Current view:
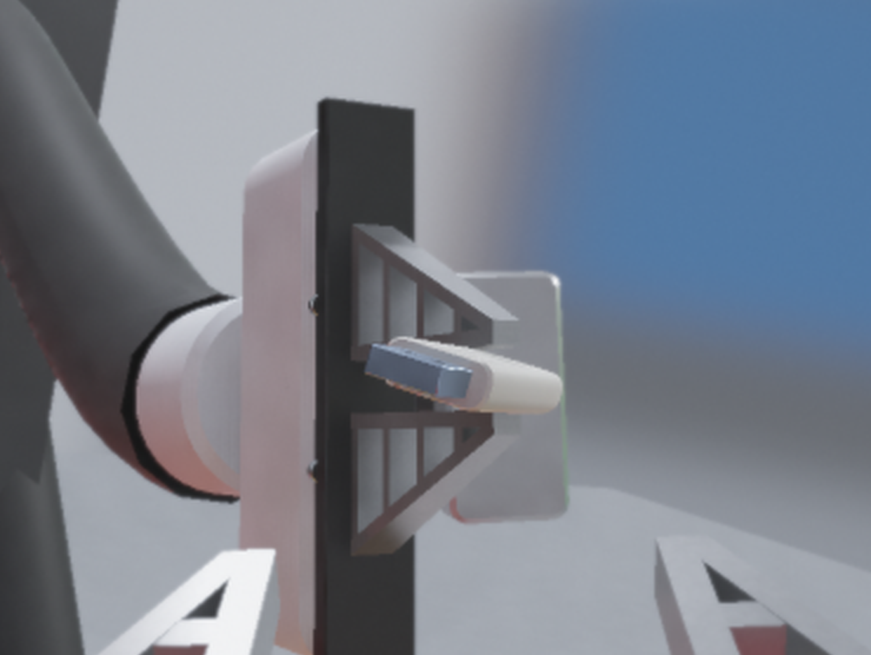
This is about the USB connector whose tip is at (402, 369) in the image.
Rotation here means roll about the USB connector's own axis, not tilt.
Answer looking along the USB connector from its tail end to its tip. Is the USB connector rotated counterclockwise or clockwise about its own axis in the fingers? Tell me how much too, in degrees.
17.8° counterclockwise
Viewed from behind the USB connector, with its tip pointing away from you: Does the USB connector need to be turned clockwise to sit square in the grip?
Yes
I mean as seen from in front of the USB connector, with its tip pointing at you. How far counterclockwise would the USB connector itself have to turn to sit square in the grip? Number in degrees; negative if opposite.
17.8
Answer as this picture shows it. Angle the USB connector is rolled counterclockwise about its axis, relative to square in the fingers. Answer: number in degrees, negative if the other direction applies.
-17.8
